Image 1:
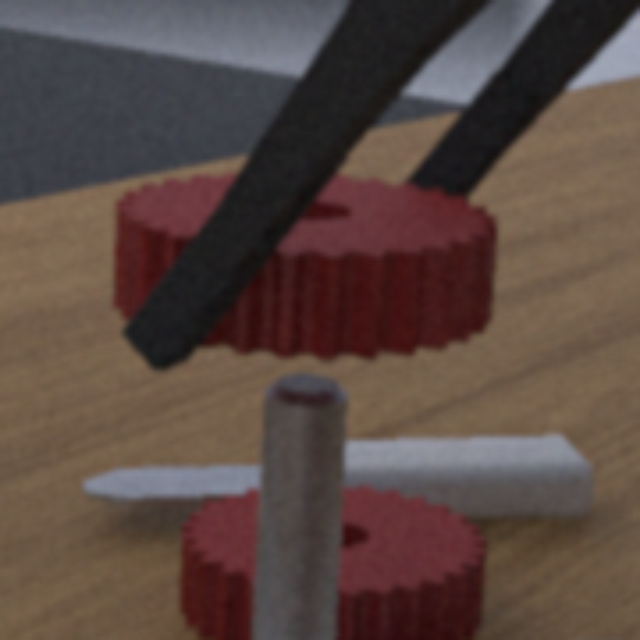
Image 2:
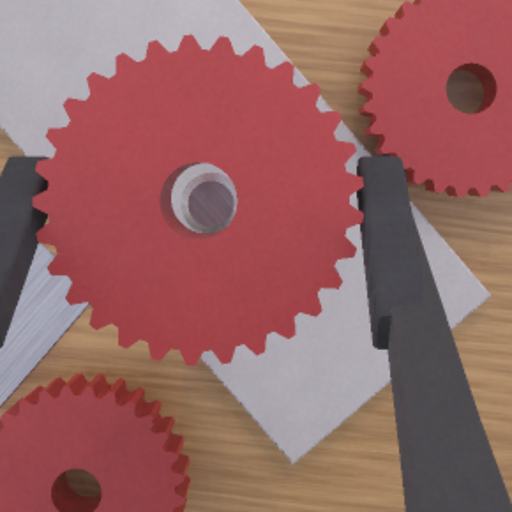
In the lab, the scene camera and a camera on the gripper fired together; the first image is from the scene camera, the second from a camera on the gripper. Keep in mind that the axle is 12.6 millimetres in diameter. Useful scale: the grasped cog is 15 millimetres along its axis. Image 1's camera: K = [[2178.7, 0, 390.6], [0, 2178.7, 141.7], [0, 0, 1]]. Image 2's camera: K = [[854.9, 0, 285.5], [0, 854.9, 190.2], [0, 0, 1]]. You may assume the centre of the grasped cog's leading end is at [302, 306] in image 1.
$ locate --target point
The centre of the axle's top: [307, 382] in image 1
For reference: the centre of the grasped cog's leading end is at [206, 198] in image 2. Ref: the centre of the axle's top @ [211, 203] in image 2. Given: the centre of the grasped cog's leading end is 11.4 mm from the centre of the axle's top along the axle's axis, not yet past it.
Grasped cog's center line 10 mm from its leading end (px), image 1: [306, 241]
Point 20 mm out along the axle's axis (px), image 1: [314, 252]
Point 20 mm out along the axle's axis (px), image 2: [201, 208]
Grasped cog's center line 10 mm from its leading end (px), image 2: [201, 200]
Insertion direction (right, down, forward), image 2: [0.00, -0.02, 1.00]
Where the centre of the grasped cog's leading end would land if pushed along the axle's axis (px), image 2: [211, 196]
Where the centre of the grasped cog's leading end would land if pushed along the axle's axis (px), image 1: [299, 380]

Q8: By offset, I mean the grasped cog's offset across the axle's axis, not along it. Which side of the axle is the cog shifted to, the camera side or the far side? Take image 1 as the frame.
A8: The far side, 1 mm.
